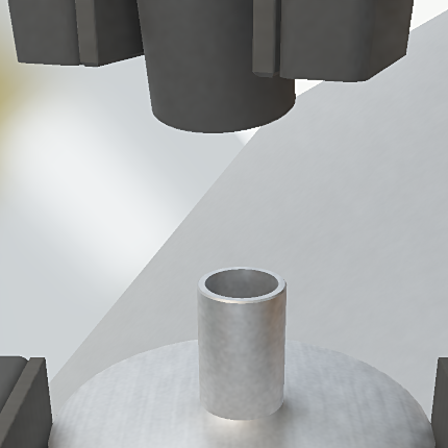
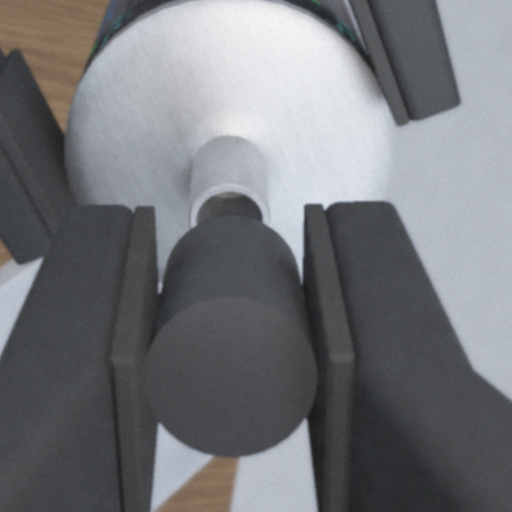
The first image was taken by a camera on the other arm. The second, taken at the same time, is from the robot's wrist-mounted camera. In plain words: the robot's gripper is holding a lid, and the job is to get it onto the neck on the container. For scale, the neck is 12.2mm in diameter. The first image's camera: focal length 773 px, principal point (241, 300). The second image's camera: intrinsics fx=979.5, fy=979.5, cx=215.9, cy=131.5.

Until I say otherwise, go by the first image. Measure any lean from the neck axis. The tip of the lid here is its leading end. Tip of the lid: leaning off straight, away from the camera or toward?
Away

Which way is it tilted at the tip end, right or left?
right

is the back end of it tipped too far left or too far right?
left

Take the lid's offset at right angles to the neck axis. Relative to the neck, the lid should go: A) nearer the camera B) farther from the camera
B

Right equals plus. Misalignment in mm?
-2 mm
